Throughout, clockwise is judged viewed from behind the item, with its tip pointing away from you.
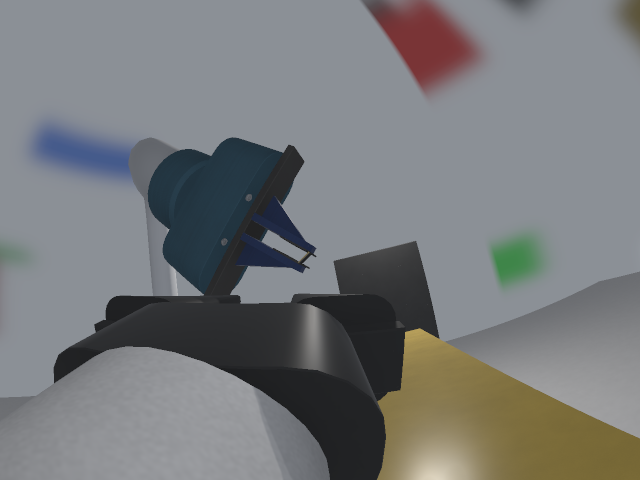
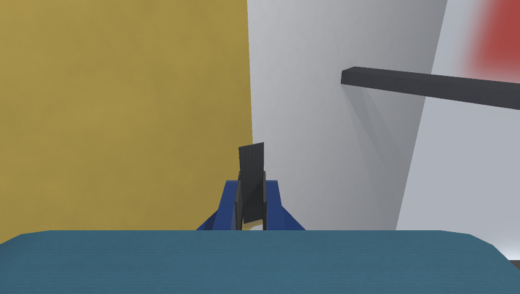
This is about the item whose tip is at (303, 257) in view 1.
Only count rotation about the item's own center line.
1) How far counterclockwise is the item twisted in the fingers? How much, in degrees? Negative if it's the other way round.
17
